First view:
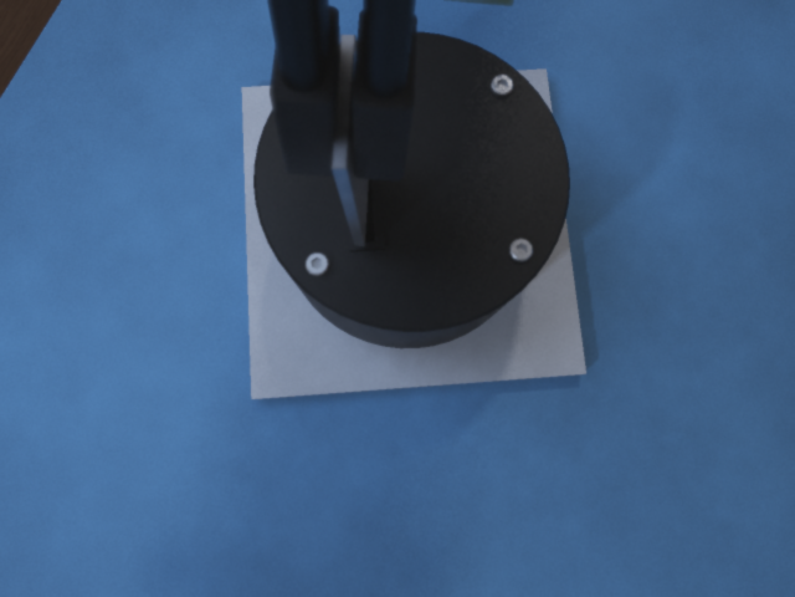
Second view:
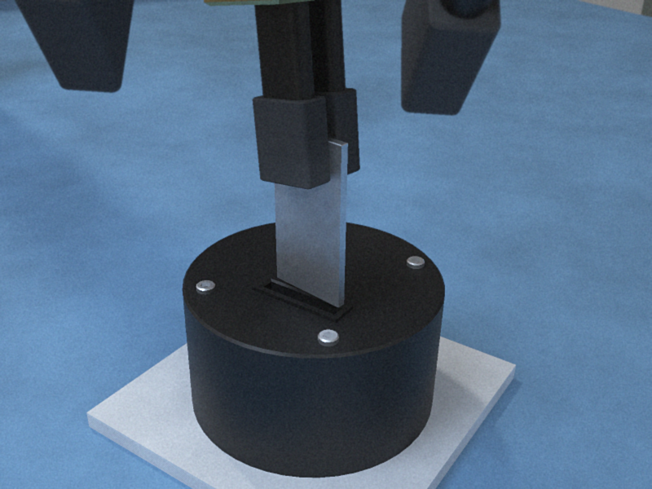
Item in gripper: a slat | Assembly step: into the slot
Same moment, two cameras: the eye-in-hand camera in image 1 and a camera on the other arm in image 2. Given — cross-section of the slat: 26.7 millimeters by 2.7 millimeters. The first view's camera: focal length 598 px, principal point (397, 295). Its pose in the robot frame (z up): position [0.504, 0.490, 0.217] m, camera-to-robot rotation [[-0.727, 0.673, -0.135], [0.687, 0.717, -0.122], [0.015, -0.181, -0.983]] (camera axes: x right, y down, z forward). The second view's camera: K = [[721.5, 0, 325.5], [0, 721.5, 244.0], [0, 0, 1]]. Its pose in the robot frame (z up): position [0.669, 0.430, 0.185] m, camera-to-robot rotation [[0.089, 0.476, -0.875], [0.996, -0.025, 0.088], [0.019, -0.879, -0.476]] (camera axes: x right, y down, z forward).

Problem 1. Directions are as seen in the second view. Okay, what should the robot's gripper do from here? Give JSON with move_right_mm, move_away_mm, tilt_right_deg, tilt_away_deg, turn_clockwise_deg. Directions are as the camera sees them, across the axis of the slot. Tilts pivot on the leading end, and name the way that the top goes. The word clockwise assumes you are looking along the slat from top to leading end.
{"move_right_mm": -2.7, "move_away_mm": 2.2, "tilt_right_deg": 1, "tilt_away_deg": 1, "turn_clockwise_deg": -7}
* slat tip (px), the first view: (362, 198)
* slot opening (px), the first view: (363, 191)
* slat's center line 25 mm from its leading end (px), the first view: (355, 162)
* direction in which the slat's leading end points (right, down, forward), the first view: [0.01, 0.18, 0.98]
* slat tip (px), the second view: (309, 290)
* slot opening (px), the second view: (301, 295)
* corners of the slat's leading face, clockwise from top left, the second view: (277, 277), (282, 274), (344, 304), (338, 308)
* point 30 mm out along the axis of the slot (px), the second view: (301, 213)
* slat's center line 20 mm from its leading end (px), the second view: (309, 236)
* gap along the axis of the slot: 3 mm
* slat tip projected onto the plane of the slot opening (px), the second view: (309, 299)
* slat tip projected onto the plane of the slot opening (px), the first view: (363, 202)

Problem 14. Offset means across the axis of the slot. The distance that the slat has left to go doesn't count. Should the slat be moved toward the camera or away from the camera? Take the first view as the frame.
away from the camera

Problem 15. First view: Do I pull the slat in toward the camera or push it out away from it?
Push it out away from the camera, 3 mm.
